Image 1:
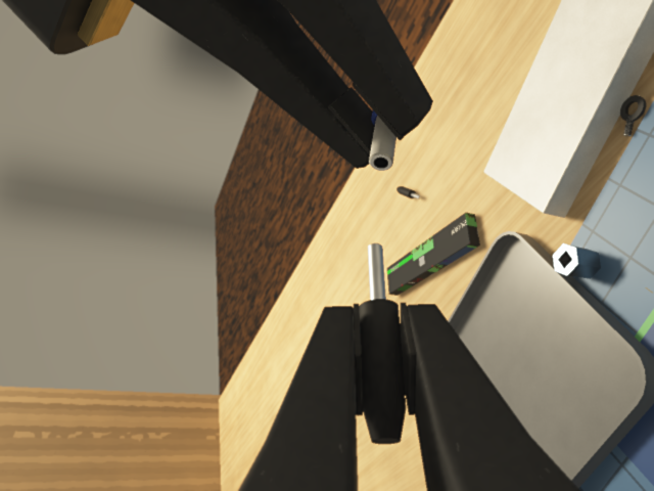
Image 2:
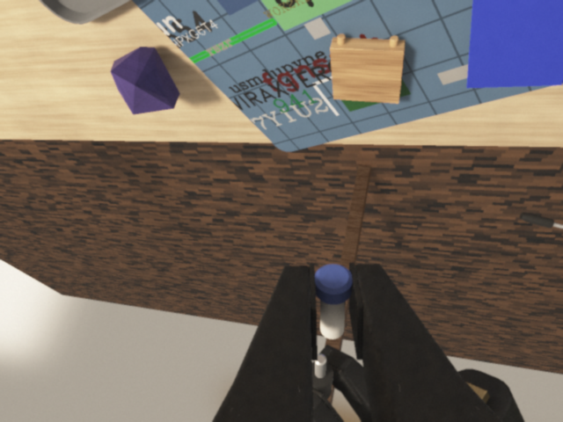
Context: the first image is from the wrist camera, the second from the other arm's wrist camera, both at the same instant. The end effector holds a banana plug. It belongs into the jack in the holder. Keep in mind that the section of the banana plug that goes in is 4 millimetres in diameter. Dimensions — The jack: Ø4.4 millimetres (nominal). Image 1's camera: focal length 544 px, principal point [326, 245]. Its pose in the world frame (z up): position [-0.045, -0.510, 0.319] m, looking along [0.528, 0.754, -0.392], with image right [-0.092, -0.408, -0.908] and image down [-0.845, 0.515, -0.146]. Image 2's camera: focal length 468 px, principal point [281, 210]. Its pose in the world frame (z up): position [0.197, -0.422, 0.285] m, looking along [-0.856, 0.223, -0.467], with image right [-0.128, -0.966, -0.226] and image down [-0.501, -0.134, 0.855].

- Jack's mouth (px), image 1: [381, 162]
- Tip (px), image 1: [375, 245]
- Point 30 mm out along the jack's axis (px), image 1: [369, 242]
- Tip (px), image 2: [320, 359]
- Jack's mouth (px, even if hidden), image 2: [332, 329]
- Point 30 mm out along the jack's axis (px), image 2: [330, 376]
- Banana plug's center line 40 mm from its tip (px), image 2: [319, 387]
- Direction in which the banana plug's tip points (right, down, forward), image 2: [-0.06, -0.56, -0.83]
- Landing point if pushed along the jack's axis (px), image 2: [320, 316]
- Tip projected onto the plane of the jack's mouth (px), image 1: [384, 177]
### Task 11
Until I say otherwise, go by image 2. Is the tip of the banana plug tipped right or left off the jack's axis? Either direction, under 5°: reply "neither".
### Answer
neither
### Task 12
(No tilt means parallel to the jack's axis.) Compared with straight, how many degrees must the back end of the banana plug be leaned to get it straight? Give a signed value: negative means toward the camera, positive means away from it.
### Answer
-12°
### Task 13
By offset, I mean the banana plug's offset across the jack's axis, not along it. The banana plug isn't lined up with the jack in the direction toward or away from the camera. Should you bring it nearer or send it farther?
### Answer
Nearer
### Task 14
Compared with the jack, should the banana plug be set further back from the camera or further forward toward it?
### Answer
Further forward
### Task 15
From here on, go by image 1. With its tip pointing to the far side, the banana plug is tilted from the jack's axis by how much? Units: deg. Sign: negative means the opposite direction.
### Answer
-7
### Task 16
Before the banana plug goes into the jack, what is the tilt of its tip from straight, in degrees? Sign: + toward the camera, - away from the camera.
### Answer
+7°
